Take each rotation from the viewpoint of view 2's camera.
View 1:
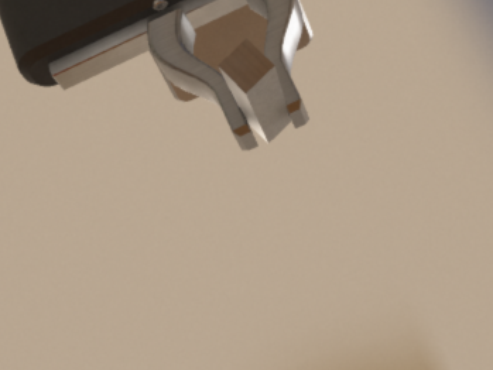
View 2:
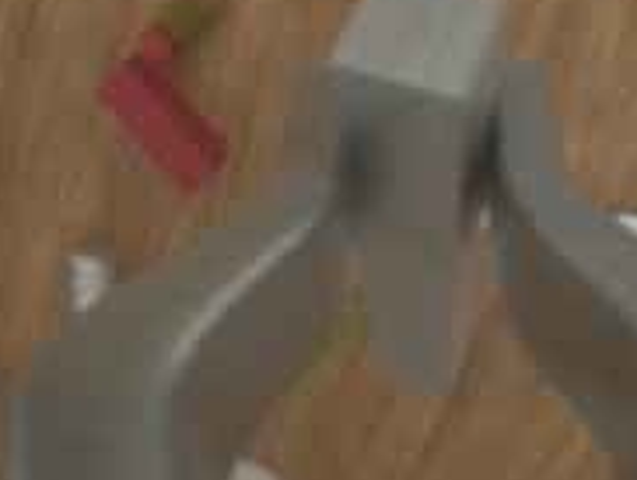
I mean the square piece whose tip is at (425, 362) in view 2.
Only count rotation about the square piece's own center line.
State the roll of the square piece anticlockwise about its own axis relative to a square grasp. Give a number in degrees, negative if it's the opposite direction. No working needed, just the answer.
-20
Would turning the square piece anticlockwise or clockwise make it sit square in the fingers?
anticlockwise
